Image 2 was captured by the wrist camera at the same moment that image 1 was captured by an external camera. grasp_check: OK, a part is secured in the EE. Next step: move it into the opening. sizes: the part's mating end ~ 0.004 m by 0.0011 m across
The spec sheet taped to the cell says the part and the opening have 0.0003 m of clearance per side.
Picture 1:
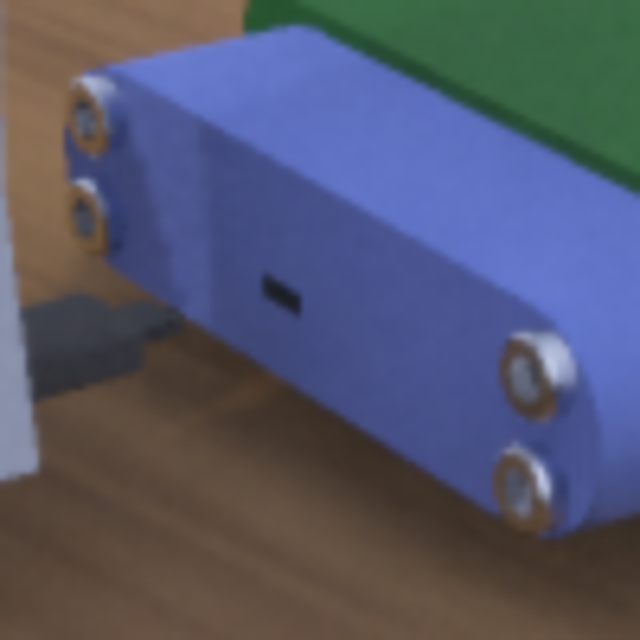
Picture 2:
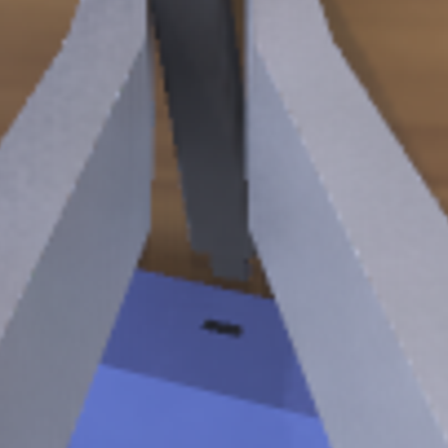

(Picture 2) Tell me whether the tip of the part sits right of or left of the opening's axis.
right

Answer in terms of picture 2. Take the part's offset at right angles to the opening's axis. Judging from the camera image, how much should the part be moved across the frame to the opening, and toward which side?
1 mm toward the left

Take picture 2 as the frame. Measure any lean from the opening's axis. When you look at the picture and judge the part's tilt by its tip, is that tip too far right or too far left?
The tip is too far right.

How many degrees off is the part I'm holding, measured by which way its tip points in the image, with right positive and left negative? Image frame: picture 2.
5°

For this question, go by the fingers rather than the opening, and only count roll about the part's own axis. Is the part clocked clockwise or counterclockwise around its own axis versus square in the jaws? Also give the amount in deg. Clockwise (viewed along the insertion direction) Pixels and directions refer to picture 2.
Can't tell exactly from this view: probably between 38 degrees clockwise and 8 degrees clockwise. A closer look or another angle would help.

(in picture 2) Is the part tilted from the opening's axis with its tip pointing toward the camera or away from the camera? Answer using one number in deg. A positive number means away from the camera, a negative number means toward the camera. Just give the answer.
-1

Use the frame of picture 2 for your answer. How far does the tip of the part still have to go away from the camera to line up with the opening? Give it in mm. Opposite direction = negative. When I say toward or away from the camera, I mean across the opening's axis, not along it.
0

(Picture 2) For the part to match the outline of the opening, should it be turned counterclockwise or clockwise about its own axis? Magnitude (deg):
Unclear from this view: somewhere between 24 degrees clockwise and 5 degrees counterclockwise. I'd look again from closer, or from another side.
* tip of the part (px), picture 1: [164, 315]
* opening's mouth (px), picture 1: [280, 294]
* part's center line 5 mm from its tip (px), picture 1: [103, 333]
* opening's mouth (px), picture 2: [222, 328]
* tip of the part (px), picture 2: [232, 275]
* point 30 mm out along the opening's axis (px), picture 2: [214, 114]
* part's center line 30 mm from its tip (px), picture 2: [198, 48]
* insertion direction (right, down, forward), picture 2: [0.04, 0.84, 0.54]
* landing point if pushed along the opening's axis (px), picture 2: [234, 330]
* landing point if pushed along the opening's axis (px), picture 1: [269, 288]

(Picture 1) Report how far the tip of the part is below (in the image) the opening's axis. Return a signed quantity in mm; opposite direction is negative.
-1
